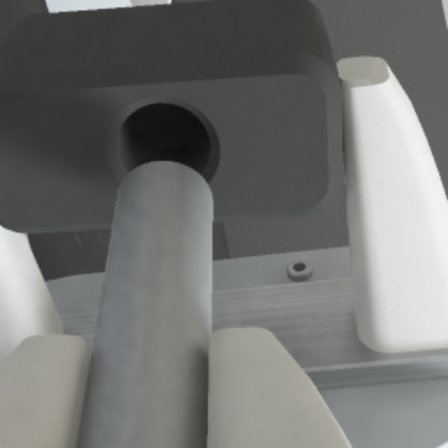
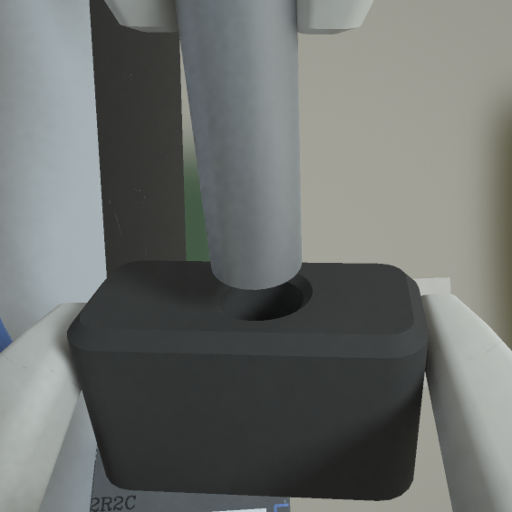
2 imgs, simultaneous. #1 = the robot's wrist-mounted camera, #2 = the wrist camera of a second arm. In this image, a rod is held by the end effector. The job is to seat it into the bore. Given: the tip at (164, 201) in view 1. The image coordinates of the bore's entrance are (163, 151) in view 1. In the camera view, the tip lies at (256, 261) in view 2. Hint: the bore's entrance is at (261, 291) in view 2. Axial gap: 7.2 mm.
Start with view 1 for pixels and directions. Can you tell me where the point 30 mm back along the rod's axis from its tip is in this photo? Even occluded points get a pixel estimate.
(151, 365)

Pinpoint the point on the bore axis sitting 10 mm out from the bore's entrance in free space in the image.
(156, 184)

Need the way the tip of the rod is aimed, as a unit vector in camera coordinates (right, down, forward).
[-0.01, -0.63, 0.78]

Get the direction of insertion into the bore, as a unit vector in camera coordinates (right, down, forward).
[0.02, -0.53, 0.85]

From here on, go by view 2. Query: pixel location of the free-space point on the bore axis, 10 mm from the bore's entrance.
(257, 231)

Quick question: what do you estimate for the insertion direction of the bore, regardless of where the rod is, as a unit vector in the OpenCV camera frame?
[0.02, 0.87, 0.48]

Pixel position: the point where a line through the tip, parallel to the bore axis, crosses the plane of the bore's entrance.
(260, 306)

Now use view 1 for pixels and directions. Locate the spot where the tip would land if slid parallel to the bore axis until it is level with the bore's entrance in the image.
(169, 177)

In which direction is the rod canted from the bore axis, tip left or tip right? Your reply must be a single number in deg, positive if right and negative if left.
-3

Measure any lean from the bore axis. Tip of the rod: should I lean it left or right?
Right.

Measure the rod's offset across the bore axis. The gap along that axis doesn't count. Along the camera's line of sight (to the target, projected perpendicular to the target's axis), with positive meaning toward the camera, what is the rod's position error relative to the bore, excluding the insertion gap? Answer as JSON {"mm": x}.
{"mm": -4}

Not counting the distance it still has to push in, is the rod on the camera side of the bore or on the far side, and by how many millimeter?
On the far side, 4 mm.

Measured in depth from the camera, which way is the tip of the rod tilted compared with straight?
Toward the camera

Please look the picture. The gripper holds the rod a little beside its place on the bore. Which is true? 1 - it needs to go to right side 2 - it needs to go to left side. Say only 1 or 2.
2

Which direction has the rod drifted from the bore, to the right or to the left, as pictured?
It has drifted to the right.

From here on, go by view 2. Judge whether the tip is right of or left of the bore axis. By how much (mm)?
0 mm
